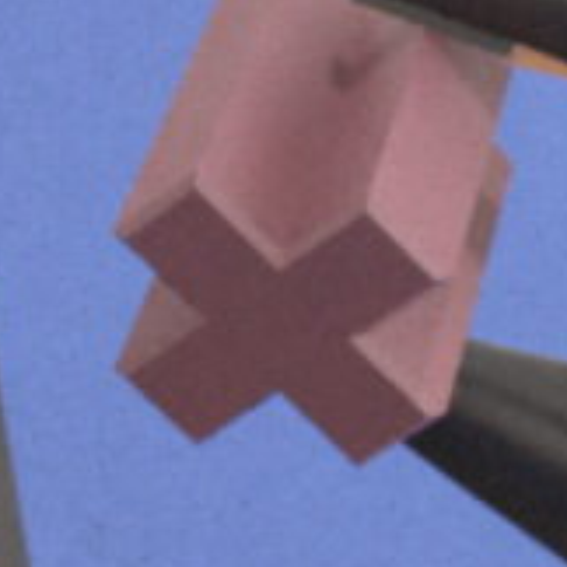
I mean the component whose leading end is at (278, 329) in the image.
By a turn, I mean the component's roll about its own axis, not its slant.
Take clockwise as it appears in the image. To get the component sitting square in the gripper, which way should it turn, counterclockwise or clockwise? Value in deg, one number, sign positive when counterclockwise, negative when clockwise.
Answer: 28

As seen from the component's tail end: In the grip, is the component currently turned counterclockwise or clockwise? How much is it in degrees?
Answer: 28° counterclockwise

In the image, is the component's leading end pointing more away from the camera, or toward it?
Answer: Toward

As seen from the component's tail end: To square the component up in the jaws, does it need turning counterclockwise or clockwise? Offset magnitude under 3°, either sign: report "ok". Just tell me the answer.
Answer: Clockwise
